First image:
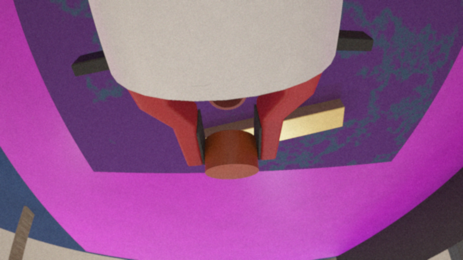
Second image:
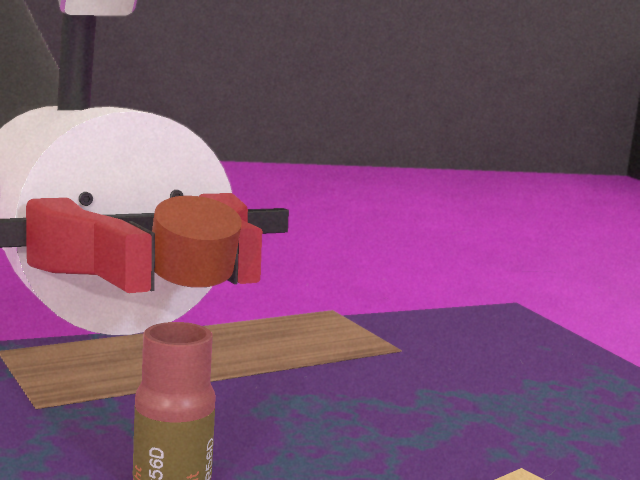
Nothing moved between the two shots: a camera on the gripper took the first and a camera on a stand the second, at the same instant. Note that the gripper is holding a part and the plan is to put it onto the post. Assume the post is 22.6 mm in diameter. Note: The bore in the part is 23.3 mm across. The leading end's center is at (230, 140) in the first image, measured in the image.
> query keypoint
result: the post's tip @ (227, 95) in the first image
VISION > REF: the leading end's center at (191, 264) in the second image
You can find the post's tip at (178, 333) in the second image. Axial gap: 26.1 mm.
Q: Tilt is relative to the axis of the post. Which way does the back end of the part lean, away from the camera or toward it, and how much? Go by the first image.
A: Away from the camera, 17.2 degrees.
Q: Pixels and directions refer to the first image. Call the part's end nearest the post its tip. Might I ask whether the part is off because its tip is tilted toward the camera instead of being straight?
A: Yes
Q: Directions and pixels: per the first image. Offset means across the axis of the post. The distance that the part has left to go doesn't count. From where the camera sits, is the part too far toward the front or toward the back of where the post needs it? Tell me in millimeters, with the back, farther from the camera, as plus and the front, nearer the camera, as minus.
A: +9.1 mm
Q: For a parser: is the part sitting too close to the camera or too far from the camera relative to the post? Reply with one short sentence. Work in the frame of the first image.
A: It is too far from the camera.
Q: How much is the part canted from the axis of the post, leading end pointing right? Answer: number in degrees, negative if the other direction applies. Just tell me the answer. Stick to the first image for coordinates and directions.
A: 1.3
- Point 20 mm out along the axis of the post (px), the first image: (229, 119)
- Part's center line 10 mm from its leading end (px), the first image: (231, 158)
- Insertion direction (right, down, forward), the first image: [-0.05, -0.72, 0.69]
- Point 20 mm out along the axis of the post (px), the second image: (180, 274)
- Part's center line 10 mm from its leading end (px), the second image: (195, 236)
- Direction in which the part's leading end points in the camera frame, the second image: [-0.20, 0.85, 0.49]
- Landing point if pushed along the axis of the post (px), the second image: (187, 342)
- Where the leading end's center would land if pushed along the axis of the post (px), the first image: (227, 107)
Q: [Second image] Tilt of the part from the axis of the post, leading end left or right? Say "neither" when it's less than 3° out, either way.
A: Left
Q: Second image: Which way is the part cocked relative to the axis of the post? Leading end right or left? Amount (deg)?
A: 5.1° left
